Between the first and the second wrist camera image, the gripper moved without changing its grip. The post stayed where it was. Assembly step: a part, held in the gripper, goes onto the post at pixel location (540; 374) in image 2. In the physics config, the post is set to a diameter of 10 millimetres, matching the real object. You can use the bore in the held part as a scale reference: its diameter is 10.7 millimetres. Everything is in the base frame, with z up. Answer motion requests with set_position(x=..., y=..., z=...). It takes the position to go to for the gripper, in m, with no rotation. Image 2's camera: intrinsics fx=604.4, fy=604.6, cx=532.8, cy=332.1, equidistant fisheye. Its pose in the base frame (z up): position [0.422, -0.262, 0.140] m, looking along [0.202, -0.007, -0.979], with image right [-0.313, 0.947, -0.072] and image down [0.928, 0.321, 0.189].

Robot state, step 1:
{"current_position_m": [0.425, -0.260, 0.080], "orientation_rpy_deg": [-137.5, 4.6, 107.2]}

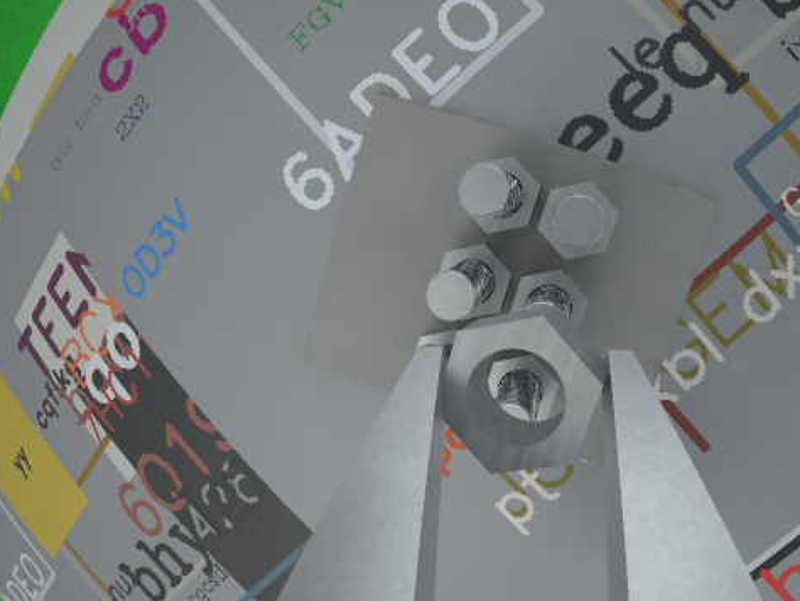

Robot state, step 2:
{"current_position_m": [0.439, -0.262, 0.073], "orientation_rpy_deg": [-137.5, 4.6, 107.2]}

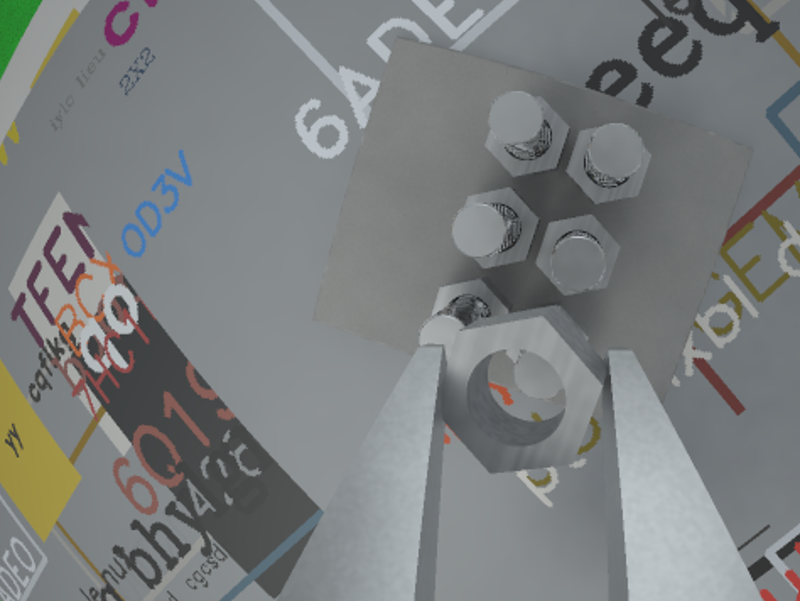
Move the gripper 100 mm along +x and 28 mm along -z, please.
set_position(x=0.539, y=-0.262, z=0.045)

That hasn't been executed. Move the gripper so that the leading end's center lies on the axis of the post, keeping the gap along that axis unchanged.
set_position(x=0.448, y=-0.260, z=0.073)
